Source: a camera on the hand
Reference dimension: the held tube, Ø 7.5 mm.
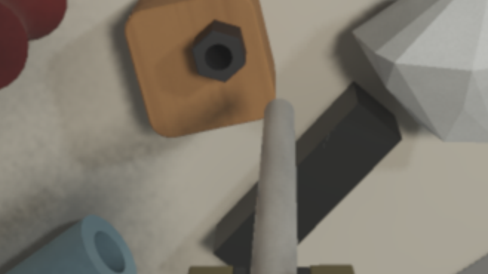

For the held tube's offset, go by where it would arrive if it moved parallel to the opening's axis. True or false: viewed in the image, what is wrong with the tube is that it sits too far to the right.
True
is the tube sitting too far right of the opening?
yes
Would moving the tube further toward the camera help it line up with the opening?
Yes
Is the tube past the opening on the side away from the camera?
Yes
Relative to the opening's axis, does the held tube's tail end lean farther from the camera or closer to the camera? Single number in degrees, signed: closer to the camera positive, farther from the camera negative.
+5
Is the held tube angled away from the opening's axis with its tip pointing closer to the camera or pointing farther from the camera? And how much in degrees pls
farther, 5 degrees
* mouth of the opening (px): [218, 57]
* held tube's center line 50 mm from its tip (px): [276, 192]
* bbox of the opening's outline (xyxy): [204, 44, 232, 70]
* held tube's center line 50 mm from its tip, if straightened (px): [281, 213]
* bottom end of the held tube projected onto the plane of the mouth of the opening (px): [278, 71]
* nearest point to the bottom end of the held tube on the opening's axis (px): [211, 96]
